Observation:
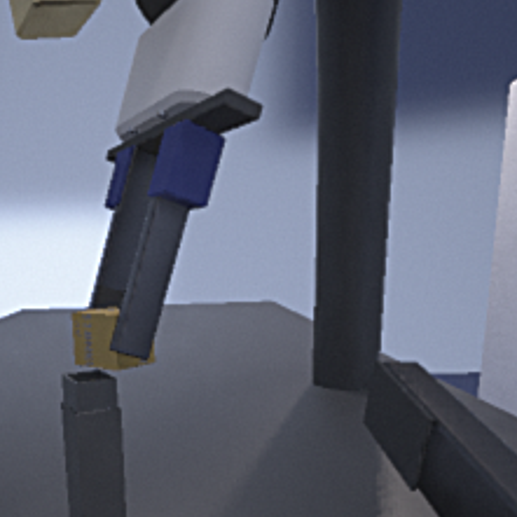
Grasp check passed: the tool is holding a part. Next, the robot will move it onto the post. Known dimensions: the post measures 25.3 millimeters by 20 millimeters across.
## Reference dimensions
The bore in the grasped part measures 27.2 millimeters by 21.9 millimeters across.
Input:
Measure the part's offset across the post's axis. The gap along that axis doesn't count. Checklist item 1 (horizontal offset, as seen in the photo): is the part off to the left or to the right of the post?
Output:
Right
